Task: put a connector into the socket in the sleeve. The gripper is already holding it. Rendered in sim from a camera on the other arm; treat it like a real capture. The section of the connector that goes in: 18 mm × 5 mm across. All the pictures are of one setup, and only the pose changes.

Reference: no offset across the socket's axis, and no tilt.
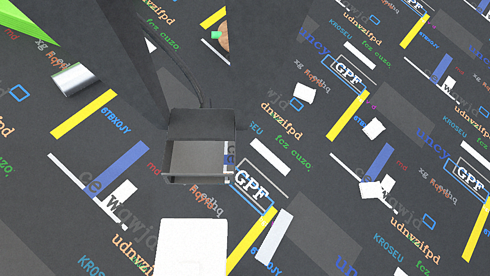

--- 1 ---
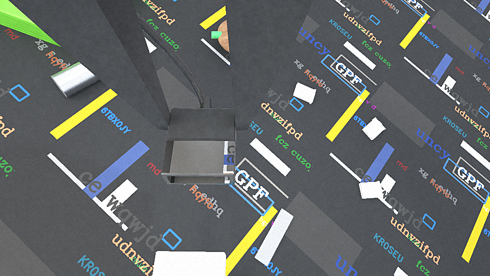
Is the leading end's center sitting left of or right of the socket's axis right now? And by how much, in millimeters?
0 mm
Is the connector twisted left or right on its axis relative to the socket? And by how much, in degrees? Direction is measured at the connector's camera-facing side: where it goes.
0°
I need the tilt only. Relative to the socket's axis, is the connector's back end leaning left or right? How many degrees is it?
0°
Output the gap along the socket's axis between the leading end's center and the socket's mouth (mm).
21 mm

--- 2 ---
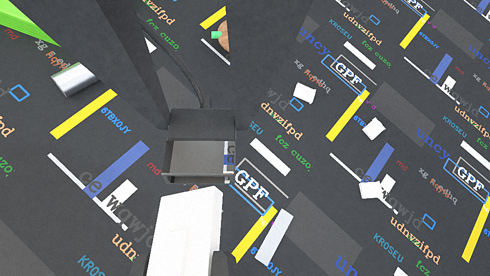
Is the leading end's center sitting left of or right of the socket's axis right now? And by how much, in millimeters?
left, 2 mm
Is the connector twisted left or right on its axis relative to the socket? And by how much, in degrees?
left, 25°
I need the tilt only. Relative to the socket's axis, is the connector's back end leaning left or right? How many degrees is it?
left, 1°
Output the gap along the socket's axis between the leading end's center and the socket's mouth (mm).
5 mm

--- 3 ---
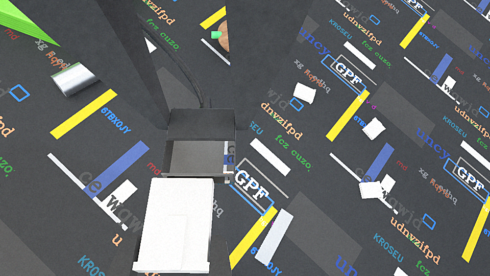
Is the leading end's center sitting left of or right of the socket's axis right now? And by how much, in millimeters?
left, 4 mm
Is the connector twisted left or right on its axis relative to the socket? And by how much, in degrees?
0°
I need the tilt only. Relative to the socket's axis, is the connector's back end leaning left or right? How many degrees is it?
0°
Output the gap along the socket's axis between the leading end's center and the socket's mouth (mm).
0 mm

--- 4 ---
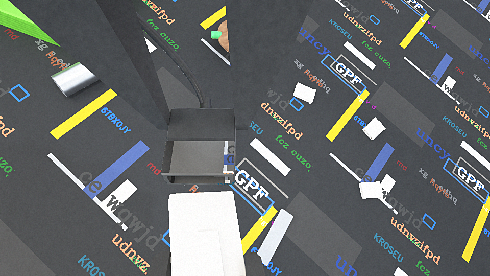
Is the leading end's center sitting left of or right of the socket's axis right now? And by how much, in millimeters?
right, 1 mm
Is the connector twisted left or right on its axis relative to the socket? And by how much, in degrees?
right, 16°
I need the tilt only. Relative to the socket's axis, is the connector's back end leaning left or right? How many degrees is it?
right, 10°
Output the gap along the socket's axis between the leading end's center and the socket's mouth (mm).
5 mm

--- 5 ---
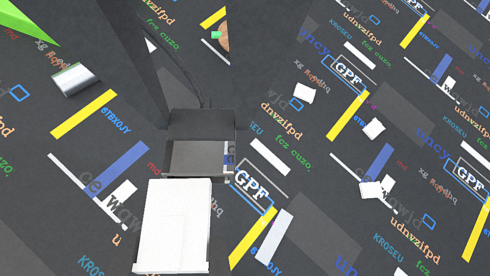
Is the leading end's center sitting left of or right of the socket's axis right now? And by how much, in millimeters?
left, 5 mm
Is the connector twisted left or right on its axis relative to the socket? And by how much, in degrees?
left, 1°
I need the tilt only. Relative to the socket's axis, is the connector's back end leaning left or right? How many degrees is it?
right, 1°
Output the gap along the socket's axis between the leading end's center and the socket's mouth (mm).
0 mm

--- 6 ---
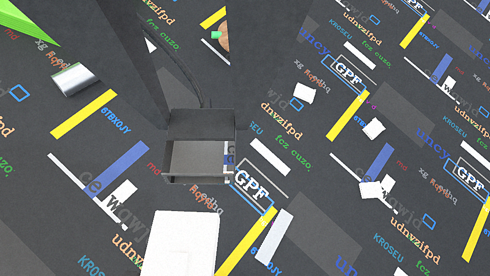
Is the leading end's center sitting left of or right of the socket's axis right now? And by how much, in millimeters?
left, 2 mm
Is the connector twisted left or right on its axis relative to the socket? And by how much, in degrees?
left, 2°
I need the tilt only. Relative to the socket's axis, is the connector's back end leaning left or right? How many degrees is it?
left, 4°
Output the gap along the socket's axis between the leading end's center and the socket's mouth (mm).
10 mm

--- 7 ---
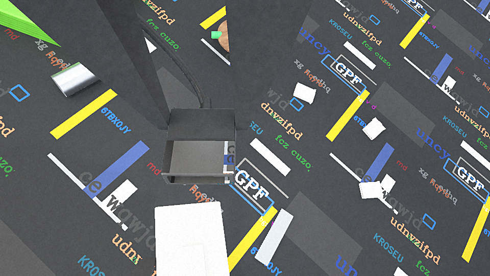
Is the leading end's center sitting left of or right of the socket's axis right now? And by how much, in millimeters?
left, 2 mm
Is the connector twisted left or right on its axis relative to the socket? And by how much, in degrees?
right, 13°
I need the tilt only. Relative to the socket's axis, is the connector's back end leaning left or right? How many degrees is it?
right, 10°
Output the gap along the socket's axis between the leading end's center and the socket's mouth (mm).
8 mm
